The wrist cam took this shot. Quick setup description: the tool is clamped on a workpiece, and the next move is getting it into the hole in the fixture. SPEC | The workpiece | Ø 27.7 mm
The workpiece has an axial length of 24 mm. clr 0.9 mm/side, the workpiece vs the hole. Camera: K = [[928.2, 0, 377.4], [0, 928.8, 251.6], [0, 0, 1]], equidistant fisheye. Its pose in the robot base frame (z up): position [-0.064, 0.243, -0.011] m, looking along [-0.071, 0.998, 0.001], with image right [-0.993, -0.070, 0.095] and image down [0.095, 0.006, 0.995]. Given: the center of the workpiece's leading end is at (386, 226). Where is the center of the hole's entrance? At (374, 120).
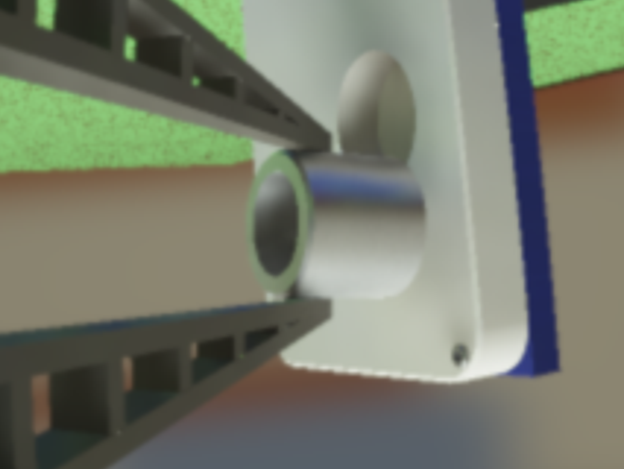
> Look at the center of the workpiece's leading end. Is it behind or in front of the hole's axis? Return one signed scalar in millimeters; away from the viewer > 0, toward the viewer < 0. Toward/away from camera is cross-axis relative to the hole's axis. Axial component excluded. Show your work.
Leading end at (386, 226), hole at (374, 120)
Gap along the axis ≈ 5.7 mm
Pushed straight in, it lands at (409, 224)
Its miss has a component of 31.5 px toward the viewer
Scale that way ≈ 2.8 px/mm
Offset = 31.5 / 2.8 = 11.2 mm
=> -11.2

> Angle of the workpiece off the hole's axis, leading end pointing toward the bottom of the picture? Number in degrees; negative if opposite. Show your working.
Leading end at (386, 226)
20 mm back along its center line: (296, 224)
If it were straight, that would be at (298, 233)
The difference has a component of 9.0 px toward the top of the picture
At about 5.35 px/mm, that's 9.0 / 5.35 = 1.7 mm
Its tail end leans asin(1.7 / 20) = 5° that way, so its leading end points toward the bottom of the picture
=> 5

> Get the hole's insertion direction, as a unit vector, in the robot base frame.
[-0.87, 0.50, 0.00]

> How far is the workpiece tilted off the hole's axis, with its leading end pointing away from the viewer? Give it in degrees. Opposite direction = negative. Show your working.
If it were straight, the workpiece would be seen about 55° from end-on
It's seen about 57° from end-on
Its tail end leans 57 - 55 = 2° away from the viewer, so its leading end points toward the viewer
=> -2

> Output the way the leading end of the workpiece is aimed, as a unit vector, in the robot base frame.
[-0.87, 0.48, 0.09]

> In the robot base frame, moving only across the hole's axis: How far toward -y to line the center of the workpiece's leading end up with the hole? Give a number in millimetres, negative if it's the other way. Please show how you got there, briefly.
Move toward the bottom of the picture ≈ -21.8 mm, along [0.05, 0.09, 0.99]
Move away from the viewer ≈ 11.3 mm, along [0.50, 0.86, -0.10]
y: -21.8 × 0.09 + 11.3 × 0.86 = 7.8 mm
=> -7.8

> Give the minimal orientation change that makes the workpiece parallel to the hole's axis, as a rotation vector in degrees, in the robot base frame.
[-2, -4, -1]

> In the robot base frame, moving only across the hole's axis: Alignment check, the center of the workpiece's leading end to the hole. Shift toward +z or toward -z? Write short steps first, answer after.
Move toward the bottom of the picture ≈ -21.8 mm, along [0.05, 0.09, 0.99]
Move away from the viewer ≈ 11.3 mm, along [0.50, 0.86, -0.10]
z: -21.8 × 0.99 + 11.3 × -0.1 = -22.7 mm
=> -z
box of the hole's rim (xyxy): [337, 50, 415, 190]
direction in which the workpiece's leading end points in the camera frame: [0.84, 0.01, 0.54]
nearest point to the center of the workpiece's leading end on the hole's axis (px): (351, 120)
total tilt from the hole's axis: 5 degrees
